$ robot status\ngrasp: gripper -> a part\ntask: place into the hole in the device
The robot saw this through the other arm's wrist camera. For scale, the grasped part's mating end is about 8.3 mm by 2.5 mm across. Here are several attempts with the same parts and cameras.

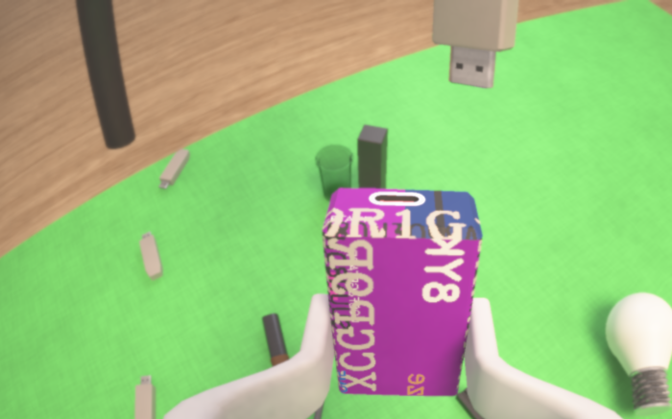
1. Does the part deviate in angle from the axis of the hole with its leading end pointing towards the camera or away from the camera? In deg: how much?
4 degrees towards
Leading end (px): (470, 84)
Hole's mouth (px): (397, 198)
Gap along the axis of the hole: 23.5 mm

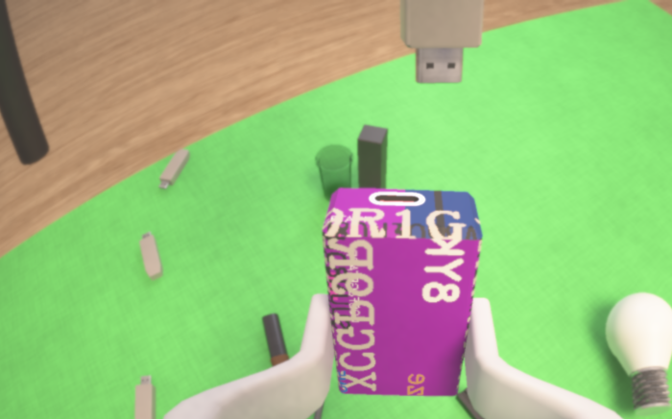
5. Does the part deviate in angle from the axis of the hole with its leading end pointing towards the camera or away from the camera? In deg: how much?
1 degree away
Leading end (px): (438, 81)
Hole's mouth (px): (397, 198)
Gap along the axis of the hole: 23.8 mm

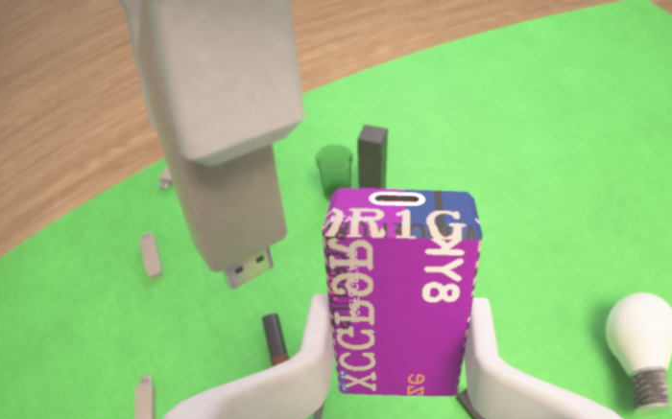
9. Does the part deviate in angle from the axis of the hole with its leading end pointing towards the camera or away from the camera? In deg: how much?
7 degrees away
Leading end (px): (250, 275)
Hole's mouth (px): (397, 198)
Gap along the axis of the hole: 0.5 mm

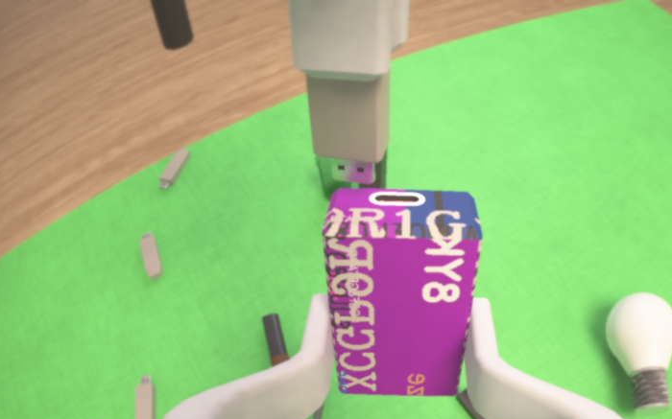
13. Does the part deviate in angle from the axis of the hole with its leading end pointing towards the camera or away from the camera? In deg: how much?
10 degrees away
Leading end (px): (353, 179)
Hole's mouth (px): (397, 198)
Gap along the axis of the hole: 4.3 mm

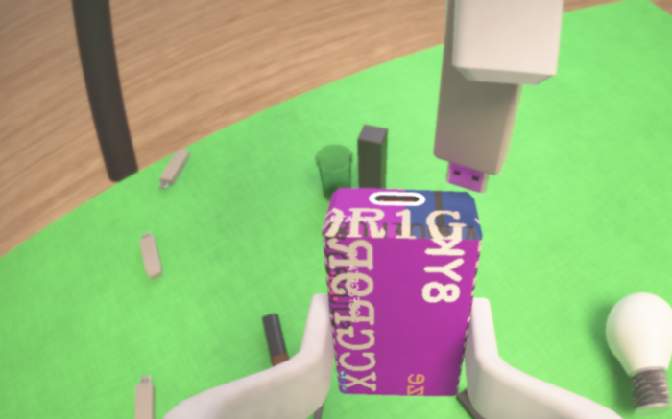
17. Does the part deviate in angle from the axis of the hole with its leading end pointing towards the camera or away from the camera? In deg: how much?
11 degrees away
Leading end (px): (465, 185)
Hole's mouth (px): (397, 198)
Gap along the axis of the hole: 3.6 mm

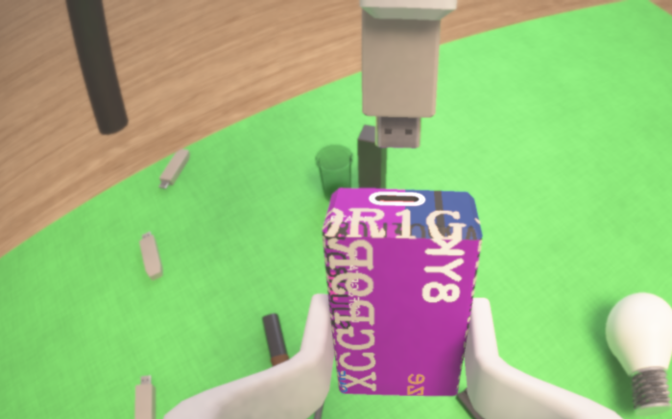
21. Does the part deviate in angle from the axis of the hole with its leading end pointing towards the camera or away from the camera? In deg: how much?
0 degrees
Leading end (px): (398, 145)
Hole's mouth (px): (397, 198)
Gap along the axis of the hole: 11.2 mm

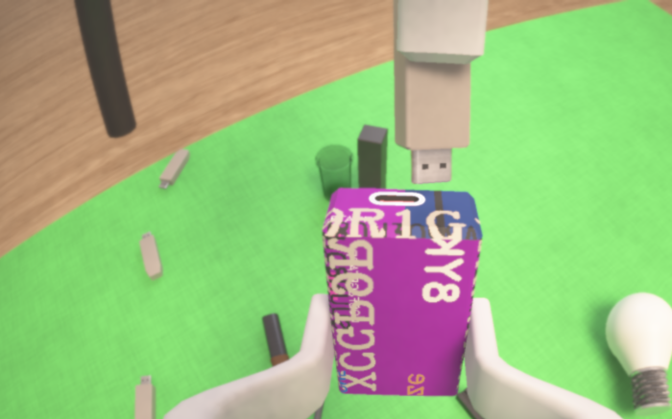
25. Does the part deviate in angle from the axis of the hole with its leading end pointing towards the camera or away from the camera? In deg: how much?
14 degrees towards
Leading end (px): (431, 181)
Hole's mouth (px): (397, 198)
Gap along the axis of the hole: 3.8 mm
